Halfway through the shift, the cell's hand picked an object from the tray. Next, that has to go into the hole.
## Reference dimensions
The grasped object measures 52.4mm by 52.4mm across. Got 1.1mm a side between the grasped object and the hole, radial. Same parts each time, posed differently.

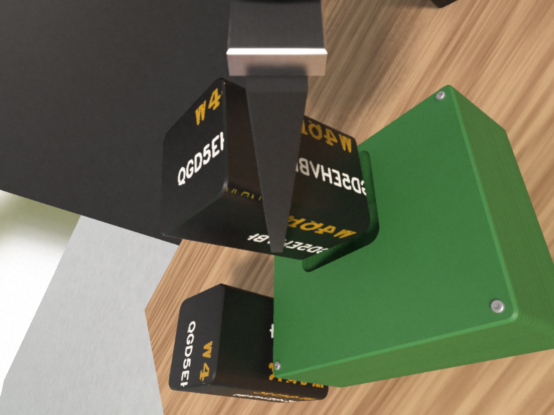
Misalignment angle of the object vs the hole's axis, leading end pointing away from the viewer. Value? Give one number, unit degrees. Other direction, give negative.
6

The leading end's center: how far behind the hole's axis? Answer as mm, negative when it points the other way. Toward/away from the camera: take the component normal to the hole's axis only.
-1.1
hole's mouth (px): [334, 211]

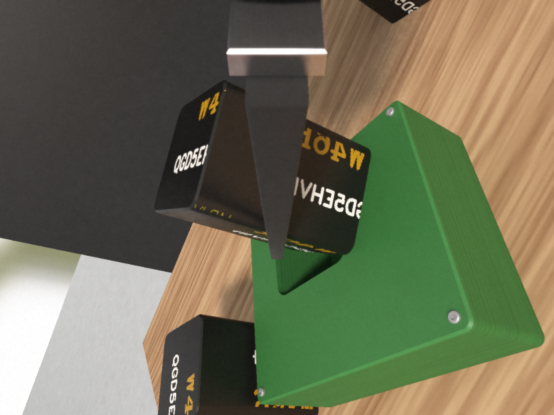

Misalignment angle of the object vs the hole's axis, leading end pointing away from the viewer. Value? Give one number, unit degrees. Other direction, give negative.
0

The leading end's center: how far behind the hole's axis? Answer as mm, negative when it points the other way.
-13.0
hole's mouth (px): [303, 232]

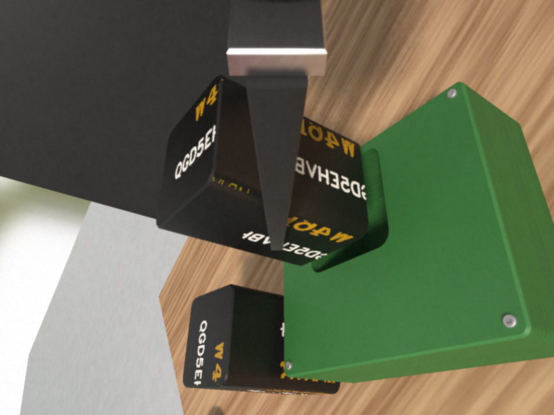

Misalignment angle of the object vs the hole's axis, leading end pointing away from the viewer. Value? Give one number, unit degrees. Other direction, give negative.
0

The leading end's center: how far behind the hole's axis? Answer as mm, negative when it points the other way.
0.0
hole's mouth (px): [343, 211]

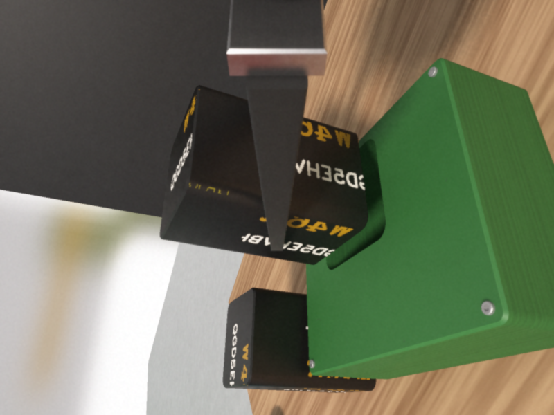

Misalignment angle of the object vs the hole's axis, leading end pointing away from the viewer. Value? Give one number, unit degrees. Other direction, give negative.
2

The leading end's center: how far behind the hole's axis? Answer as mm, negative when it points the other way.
-4.4
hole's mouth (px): [349, 206]

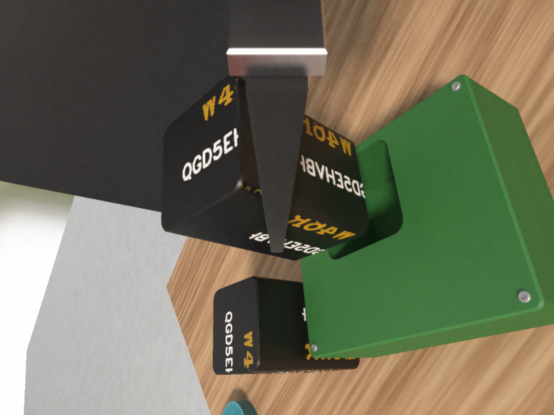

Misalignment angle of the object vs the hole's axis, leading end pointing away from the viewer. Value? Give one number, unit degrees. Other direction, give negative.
8
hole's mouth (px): [356, 201]

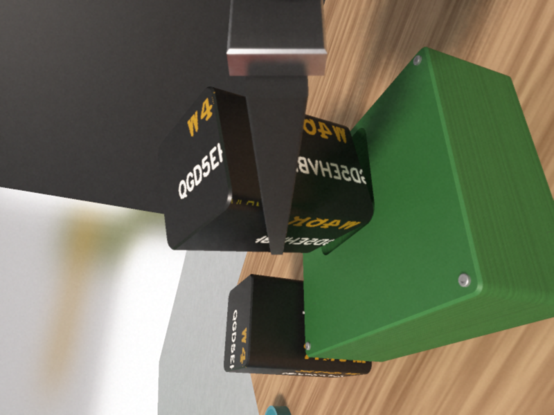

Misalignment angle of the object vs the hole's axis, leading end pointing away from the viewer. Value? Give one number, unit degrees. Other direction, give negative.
20

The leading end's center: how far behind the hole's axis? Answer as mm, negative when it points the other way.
-3.4
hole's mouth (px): [342, 193]

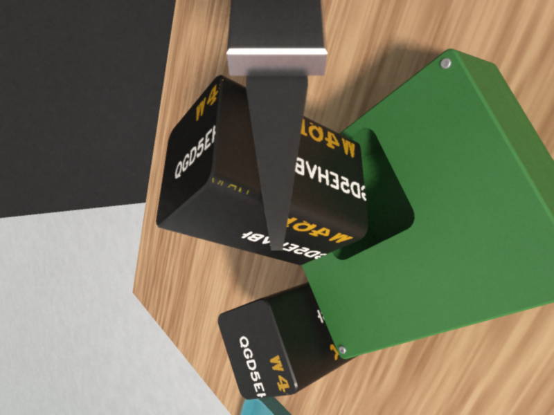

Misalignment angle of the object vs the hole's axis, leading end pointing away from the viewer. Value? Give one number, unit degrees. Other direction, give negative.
-10

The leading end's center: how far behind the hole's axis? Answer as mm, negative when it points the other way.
7.0
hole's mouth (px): [352, 196]

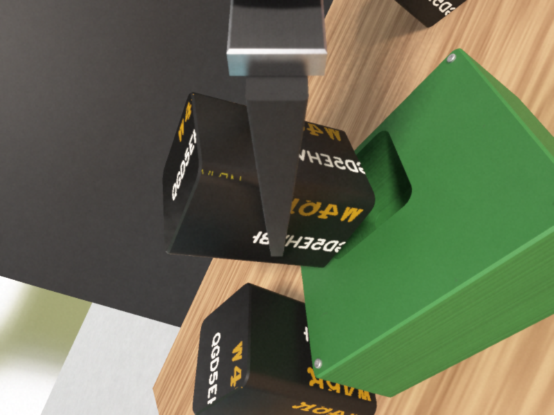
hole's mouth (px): [360, 193]
